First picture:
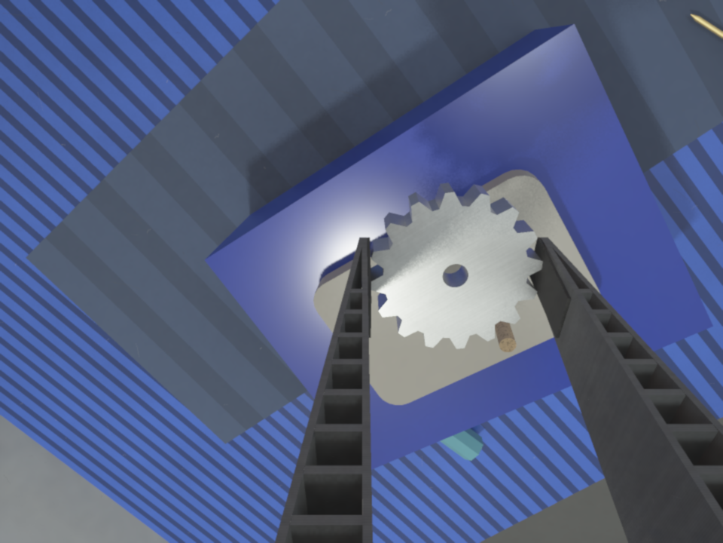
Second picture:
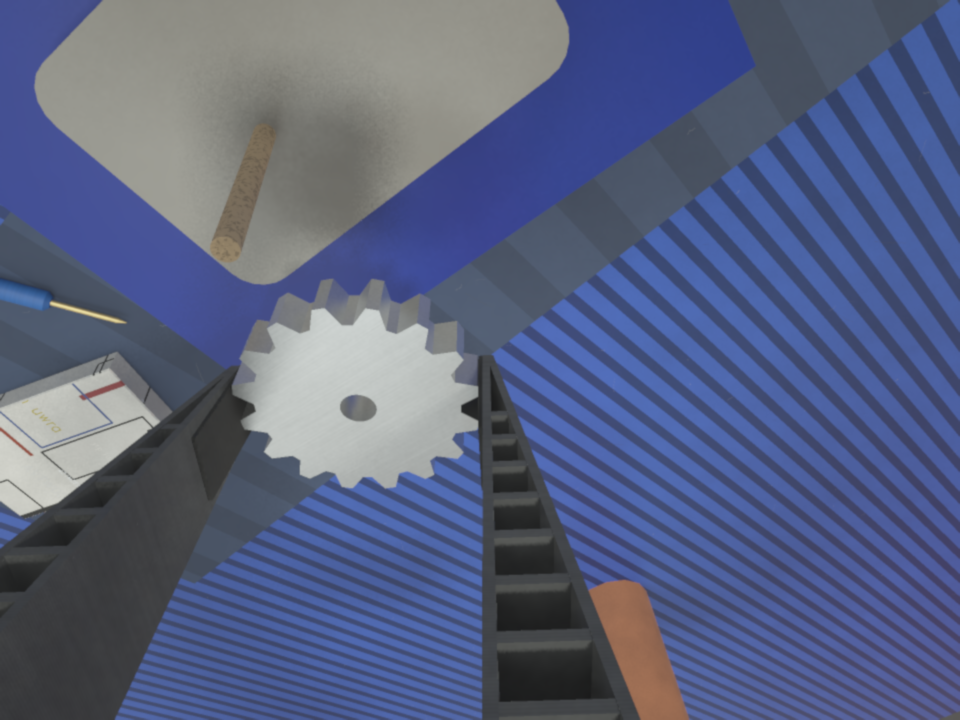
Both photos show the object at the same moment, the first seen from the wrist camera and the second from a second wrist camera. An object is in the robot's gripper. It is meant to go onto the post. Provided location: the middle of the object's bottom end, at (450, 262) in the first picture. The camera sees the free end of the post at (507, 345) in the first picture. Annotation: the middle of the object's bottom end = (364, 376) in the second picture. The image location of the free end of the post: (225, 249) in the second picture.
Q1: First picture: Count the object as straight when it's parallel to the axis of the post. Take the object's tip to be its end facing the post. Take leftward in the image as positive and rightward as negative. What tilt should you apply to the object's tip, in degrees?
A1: -6°

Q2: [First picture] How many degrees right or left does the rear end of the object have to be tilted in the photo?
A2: 6° left.

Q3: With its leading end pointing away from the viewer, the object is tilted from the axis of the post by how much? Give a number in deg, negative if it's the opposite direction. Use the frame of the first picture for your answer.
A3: -2

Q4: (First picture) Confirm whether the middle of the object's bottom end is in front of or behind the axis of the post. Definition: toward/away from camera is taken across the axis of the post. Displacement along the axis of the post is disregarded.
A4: in front

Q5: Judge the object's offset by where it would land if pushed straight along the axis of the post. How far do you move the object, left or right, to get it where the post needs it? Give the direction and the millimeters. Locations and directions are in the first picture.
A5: 12.3 mm right

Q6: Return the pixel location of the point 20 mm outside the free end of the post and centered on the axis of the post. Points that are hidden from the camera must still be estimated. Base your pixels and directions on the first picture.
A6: (517, 378)

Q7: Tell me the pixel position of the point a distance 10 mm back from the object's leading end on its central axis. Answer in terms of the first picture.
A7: (455, 275)

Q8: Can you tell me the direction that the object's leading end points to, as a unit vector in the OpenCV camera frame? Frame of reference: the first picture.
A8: [0.00, -0.41, 0.91]

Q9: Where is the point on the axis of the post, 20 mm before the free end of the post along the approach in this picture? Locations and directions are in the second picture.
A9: (205, 307)

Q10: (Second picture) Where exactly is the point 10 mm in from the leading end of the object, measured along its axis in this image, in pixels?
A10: (358, 407)

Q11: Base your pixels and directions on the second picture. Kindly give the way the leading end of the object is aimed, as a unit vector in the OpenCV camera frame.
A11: [-0.01, -0.63, 0.78]

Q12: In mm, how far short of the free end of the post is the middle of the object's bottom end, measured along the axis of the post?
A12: 4.7 mm

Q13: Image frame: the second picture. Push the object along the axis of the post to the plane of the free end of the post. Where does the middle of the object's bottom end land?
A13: (364, 363)

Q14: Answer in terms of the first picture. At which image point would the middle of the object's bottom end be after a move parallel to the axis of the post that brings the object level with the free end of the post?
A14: (449, 256)
